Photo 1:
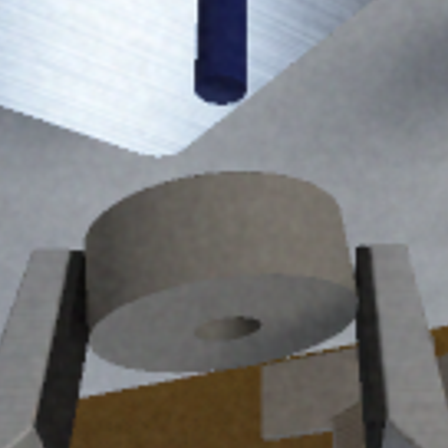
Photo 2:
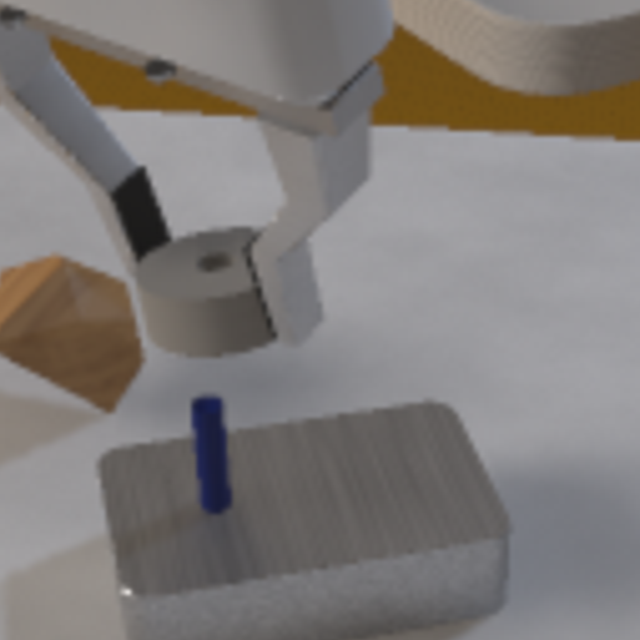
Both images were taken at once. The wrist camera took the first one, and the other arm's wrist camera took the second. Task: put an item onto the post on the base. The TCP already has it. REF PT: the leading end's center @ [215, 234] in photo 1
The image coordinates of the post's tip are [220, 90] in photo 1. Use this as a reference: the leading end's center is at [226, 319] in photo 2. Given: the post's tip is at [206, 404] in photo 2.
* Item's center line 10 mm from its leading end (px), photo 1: [225, 310]
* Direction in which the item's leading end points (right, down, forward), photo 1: [-0.16, -0.87, 0.46]
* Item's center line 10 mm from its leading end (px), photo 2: [217, 273]
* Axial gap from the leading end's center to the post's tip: 17 mm
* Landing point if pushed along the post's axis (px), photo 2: [232, 390]
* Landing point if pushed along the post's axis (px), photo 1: [219, 120]
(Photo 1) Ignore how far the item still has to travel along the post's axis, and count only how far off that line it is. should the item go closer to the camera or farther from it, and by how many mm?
closer to the camera, 7 mm
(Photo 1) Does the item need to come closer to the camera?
Yes.
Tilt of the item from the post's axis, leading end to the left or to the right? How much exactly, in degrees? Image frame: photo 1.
8.0 degrees left
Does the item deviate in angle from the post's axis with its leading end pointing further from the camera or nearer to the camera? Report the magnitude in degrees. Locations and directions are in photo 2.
5.8 degrees nearer
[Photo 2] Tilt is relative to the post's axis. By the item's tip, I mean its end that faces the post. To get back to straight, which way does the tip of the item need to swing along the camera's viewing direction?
Away from the camera
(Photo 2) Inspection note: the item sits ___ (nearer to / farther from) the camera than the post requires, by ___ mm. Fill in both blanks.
Farther from, 4 mm
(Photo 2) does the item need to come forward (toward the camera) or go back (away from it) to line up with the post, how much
forward, 4 mm
